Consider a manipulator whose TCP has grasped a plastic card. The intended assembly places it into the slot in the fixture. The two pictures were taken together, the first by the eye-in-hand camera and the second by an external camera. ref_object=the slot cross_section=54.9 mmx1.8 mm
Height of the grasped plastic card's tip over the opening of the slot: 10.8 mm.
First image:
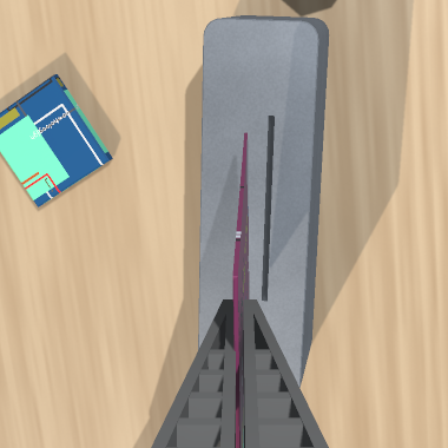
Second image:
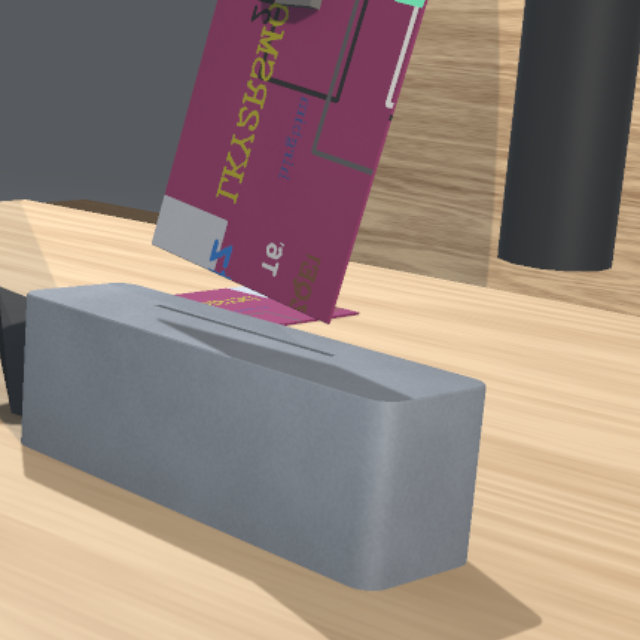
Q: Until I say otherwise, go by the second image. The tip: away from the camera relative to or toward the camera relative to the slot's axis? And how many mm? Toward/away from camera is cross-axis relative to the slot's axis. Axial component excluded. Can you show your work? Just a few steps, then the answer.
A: The second image: tip at (235, 282), slot at (239, 328)
The first image: tip at (247, 226), slot at (267, 211)
Let g be the gap along the axis, d the offset away from the second image's camera, and s the offset to the right in the second image
s ≈ -1.6 mm
In the second image it looks 9.7 mm out along the axis: 0.98 g + 0.21 d = 9.7
In the first image it looks 6.6 mm out along the axis: 0.28 g - 0.93 d + 0.26 s = 6.6
Solving: g = 10.8 mm, d = -4.3 mm
Final answer: toward, 4.3 mm
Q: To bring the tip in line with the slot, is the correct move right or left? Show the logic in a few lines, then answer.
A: Tip at (235, 282), slot at (239, 328)
Gap along the axis ≈ 10.8 mm
Pushed straight in, it lands at (231, 332)
Its miss has a component of 7.7 px left
Scale that way ≈ 4.72 px/mm
Offset = 7.7 / 4.72 = 1.6 mm
Final answer: right
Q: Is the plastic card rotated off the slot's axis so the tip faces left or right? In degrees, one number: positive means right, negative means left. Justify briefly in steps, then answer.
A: Tip at (235, 282)
50 mm back along its center line: (302, 46)
If it were straight, that would be at (253, 38)
The difference has a component of 50.3 px right
At about 4.96 px/mm, that's 50.3 / 4.96 = 10.1 mm
Its tail end leans asin(10.1 / 50) = 12° that way, so its tip points left
Final answer: -12
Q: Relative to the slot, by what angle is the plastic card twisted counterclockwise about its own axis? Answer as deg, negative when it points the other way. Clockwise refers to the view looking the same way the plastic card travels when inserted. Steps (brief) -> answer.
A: Across its tip, its midline runs from (156, 246) to (323, 322)
Matched to the slot, that would run from (158, 246) to (321, 321)
So it's rolled about 2° counterclockwise
Final answer: 2
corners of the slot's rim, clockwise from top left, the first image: (268, 117), (274, 117), (267, 299), (261, 298)
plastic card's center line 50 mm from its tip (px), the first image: (242, 313)
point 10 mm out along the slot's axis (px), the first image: (262, 219)
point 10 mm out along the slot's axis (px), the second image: (243, 282)
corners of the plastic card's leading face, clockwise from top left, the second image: (155, 246), (158, 246), (324, 322), (321, 322)
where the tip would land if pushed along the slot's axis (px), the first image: (253, 216)
